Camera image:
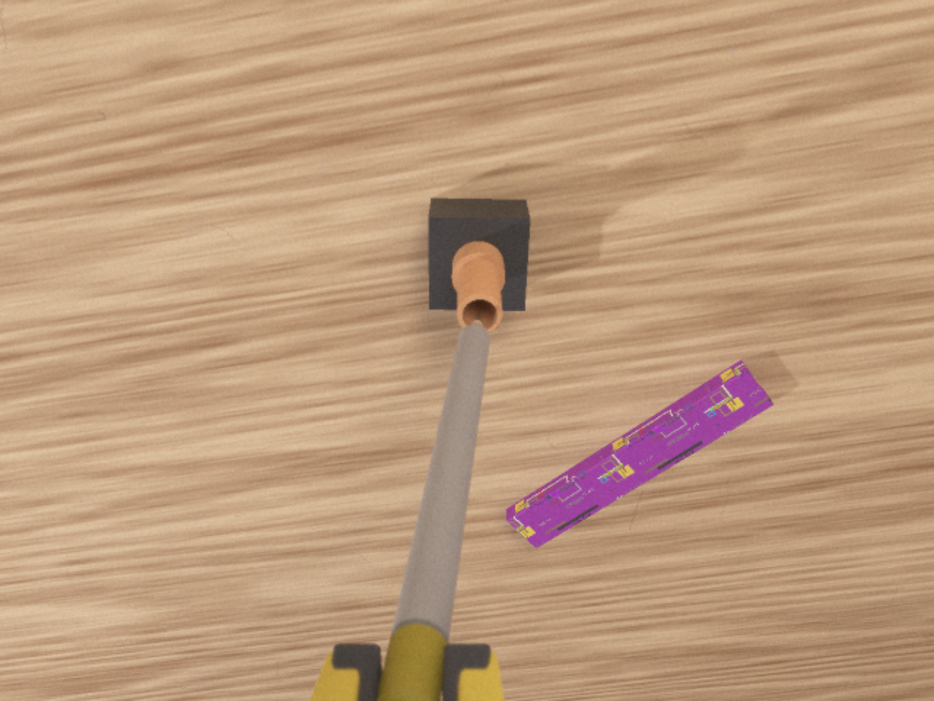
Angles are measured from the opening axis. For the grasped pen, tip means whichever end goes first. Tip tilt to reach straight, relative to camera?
2° toward the camera.
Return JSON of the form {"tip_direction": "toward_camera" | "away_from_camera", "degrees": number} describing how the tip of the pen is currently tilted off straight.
{"tip_direction": "away_from_camera", "degrees": 2}
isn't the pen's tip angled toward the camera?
no
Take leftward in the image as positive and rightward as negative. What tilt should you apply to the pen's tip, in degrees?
5°
